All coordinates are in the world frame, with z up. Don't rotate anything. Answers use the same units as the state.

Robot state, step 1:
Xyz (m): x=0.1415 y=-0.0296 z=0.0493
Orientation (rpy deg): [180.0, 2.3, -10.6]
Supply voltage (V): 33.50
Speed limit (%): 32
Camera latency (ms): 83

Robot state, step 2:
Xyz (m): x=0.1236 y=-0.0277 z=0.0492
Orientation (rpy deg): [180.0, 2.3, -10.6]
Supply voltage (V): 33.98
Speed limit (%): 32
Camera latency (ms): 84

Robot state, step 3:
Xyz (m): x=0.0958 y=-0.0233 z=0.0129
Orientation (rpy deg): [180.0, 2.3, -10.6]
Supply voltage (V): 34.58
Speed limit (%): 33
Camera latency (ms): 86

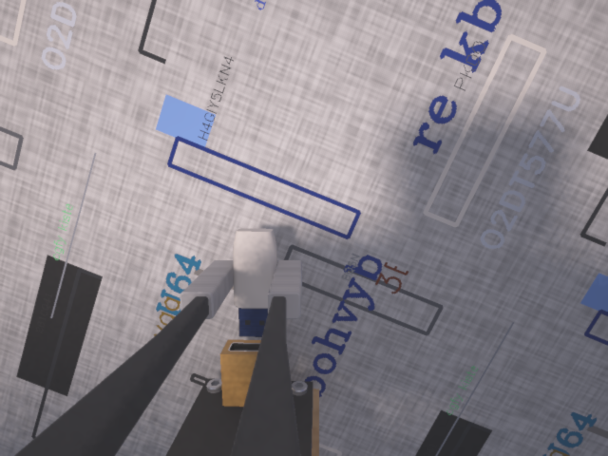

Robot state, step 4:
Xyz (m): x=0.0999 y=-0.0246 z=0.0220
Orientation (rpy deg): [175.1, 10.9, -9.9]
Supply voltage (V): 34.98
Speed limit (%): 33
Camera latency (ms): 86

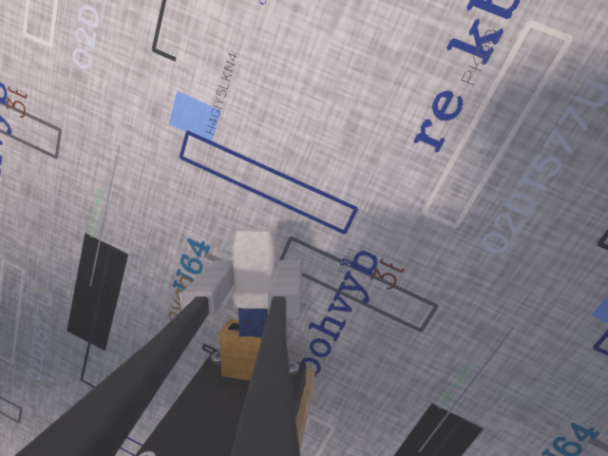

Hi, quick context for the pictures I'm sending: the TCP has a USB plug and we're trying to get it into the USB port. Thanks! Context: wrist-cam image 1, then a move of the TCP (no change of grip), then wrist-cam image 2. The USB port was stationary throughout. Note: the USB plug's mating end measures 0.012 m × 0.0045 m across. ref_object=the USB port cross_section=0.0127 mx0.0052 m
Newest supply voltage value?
34.98 V
